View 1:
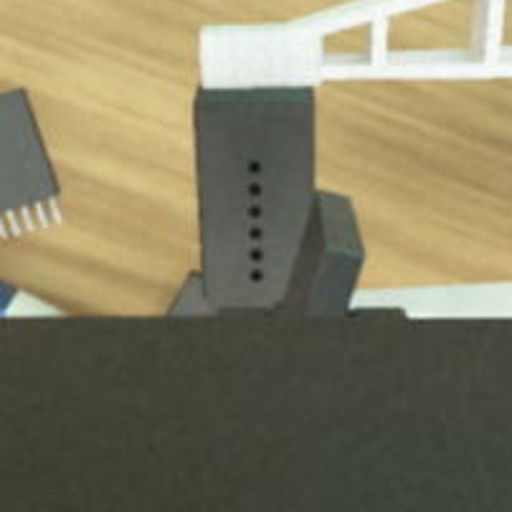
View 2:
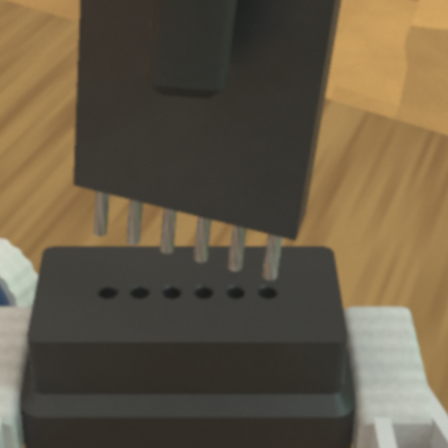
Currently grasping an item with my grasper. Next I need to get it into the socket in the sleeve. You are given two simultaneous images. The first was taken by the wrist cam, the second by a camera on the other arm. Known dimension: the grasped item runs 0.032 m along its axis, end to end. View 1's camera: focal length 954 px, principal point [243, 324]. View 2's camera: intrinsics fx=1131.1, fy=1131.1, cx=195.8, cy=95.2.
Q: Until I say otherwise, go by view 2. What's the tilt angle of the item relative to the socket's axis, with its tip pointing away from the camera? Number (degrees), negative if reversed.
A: 0

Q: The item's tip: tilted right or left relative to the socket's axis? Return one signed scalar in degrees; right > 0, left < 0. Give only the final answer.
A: -5

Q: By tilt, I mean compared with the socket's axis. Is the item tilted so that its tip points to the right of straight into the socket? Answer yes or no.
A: no

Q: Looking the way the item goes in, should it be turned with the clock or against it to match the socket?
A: Against it

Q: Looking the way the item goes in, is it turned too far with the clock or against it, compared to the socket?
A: With it

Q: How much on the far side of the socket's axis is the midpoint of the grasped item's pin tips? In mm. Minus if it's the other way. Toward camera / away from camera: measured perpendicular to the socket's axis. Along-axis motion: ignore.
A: -8

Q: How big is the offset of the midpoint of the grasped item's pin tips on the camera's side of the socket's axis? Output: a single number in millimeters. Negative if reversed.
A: 8

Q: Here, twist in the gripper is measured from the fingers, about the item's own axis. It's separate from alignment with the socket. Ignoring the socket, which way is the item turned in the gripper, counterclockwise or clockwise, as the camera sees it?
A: It's turned clockwise in the gripper.

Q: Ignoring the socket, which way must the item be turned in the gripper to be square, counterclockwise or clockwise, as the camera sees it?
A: It must be turned counterclockwise in the gripper.

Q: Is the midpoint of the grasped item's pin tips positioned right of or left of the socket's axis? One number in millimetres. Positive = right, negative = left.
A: 0
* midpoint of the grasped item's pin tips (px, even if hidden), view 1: [307, 254]
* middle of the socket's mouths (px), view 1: [255, 223]
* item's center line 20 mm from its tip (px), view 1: [312, 305]
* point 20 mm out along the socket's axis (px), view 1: [252, 278]
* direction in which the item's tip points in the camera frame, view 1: [0.03, -0.38, 0.93]
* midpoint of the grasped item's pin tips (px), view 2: [183, 253]
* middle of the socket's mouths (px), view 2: [187, 291]
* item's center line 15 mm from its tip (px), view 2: [196, 125]
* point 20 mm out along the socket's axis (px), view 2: [187, 137]
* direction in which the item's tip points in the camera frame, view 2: [-0.09, 0.86, 0.51]
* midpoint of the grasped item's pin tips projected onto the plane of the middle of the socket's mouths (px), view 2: [184, 339]
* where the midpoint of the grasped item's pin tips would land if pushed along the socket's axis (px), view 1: [305, 224]
